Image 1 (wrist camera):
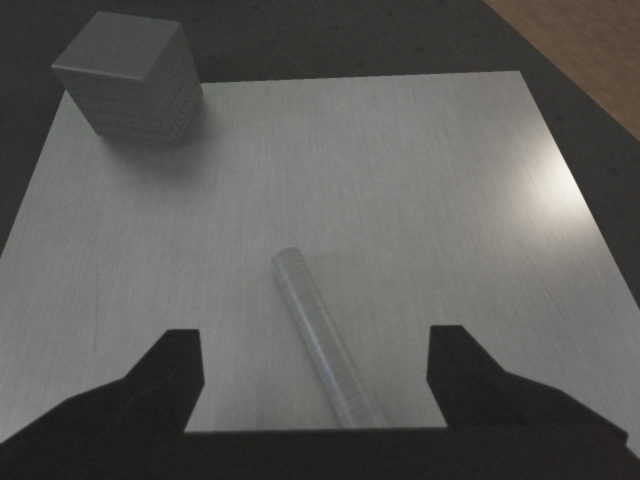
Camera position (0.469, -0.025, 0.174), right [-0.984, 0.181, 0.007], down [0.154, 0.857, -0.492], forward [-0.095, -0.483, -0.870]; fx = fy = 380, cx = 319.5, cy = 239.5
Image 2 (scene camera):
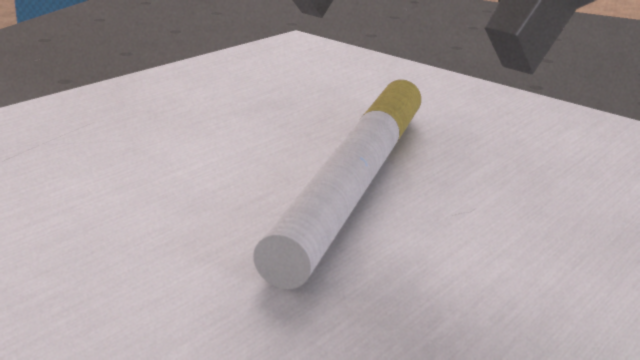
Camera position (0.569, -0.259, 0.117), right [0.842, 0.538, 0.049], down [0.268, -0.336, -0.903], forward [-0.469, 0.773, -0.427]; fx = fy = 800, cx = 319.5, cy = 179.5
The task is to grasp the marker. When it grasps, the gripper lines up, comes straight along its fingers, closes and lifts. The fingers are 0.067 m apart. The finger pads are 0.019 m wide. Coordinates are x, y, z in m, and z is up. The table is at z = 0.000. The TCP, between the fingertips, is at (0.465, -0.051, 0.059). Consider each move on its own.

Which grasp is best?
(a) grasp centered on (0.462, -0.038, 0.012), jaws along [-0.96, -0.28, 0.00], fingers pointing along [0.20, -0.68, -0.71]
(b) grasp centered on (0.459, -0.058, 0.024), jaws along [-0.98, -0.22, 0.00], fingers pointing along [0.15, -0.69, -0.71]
(a)

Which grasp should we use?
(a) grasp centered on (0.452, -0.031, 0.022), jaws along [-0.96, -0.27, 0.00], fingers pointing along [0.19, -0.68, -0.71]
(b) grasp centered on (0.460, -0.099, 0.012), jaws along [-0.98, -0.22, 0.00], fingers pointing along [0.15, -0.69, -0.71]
(b)

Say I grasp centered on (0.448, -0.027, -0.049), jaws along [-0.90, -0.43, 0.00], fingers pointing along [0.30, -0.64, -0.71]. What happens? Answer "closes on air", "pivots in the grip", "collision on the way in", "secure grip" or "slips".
collision on the way in

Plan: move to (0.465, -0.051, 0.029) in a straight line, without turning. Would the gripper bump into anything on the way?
No

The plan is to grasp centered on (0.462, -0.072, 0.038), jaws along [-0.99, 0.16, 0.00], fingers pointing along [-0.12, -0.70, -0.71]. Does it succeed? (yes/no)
no

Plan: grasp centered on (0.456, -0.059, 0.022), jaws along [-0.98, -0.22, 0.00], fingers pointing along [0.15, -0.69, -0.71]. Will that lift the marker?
No

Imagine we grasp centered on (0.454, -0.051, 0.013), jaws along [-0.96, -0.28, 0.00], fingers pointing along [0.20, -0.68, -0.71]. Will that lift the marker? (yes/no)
yes

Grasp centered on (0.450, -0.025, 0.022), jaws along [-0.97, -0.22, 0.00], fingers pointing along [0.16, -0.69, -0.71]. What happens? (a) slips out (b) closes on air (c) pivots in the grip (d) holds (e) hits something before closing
a

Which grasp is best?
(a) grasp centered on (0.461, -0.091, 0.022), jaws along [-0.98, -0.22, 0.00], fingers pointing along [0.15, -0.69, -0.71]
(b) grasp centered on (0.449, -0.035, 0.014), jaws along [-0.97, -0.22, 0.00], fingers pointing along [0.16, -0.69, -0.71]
(b)
